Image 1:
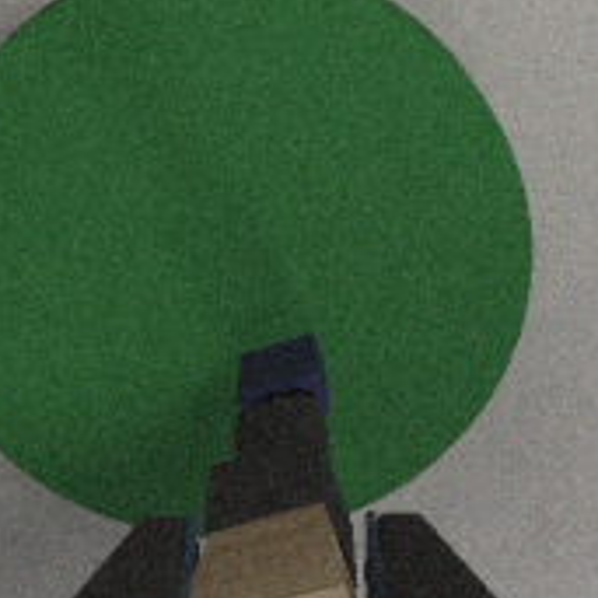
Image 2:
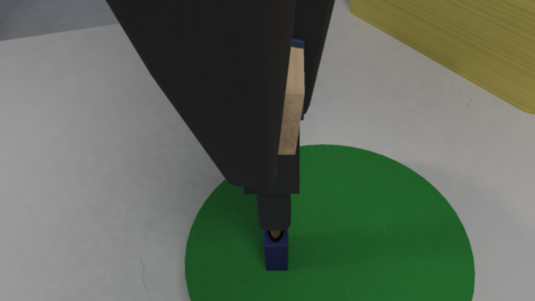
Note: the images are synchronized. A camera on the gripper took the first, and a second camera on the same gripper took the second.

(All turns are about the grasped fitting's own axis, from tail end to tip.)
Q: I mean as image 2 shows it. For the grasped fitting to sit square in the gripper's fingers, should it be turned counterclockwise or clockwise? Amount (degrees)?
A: 18° clockwise

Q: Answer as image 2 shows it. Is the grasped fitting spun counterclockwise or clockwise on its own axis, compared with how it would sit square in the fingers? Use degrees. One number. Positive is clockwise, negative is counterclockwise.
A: -18
